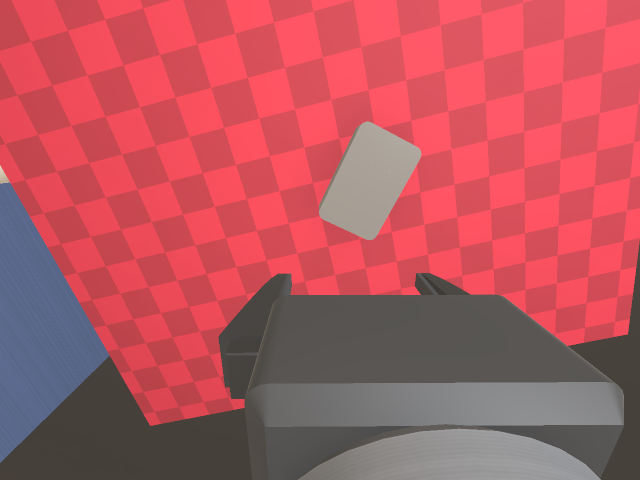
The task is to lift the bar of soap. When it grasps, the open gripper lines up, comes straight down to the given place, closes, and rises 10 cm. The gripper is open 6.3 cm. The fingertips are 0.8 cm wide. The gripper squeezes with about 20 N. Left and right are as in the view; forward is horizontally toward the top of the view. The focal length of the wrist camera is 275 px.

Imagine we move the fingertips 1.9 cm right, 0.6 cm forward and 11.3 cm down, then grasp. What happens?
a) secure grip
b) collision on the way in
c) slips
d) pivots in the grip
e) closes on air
b

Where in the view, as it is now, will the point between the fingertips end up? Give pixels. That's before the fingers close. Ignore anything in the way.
(359, 217)

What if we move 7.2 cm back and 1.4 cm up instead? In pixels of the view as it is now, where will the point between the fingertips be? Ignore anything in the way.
(351, 412)

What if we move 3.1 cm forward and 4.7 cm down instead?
(346, 202)

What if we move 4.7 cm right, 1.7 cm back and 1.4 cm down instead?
(430, 295)

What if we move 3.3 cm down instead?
(346, 256)

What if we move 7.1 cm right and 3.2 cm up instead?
(541, 315)

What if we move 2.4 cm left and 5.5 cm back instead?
(308, 367)

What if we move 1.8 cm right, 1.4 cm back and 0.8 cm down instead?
(383, 296)

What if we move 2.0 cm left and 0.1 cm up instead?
(313, 280)
